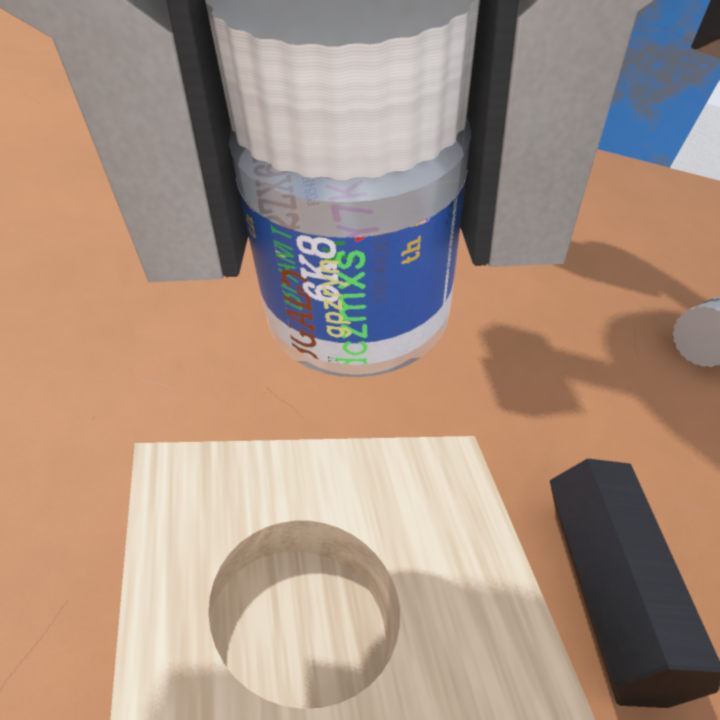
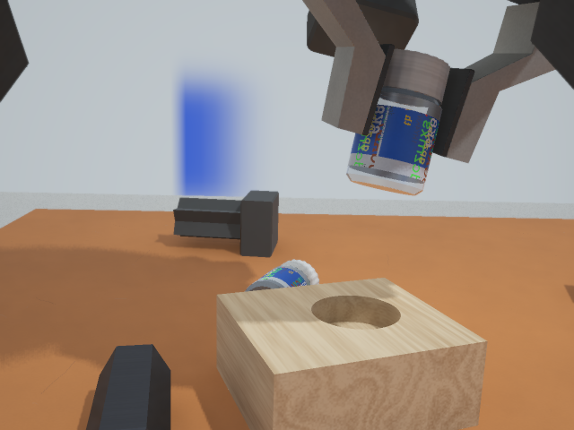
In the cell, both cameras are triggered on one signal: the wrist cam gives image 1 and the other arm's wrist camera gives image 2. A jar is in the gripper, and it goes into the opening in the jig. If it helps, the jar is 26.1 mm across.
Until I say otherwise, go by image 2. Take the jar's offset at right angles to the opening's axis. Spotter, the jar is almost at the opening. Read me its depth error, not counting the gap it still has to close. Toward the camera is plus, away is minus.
+17.2 mm
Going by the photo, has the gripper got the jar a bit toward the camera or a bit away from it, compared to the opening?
A bit toward the camera, 17.2 mm.
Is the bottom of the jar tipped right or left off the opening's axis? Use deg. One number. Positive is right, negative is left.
-10
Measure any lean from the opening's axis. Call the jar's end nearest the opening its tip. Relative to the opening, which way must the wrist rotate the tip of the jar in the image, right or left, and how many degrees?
Right, 10 degrees
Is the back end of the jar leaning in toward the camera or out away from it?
away
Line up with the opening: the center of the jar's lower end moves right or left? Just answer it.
Left
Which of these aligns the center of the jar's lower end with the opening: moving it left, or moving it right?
Left
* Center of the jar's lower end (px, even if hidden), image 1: (358, 314)
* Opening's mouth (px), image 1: (307, 603)
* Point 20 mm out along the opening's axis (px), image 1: (325, 543)
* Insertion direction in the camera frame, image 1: [-0.20, 0.73, 0.65]
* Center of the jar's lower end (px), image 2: (382, 188)
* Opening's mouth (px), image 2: (355, 311)
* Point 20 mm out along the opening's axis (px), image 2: (358, 261)
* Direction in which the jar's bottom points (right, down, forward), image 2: [-0.23, 0.97, 0.02]
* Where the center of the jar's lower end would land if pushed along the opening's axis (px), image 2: (373, 330)
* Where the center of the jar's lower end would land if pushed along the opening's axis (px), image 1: (307, 514)
